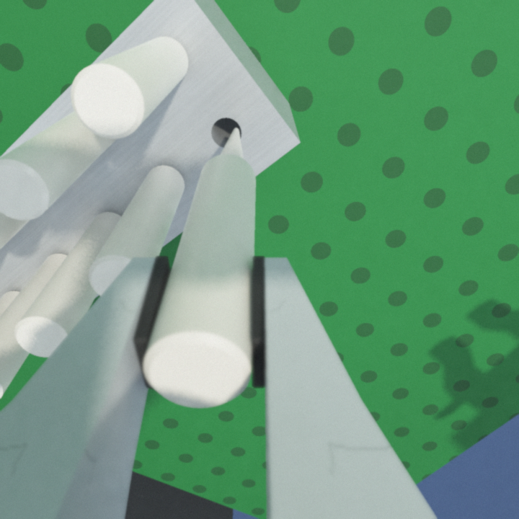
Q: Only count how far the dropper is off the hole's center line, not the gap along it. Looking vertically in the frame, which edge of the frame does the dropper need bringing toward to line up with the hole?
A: The bottom edge
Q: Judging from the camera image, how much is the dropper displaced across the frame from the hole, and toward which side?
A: 3.8 mm toward the right
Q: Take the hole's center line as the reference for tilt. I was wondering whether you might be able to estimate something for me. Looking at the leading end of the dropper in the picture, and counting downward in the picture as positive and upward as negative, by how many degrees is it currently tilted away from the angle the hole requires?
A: -2°
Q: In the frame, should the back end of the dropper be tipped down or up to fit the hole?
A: up
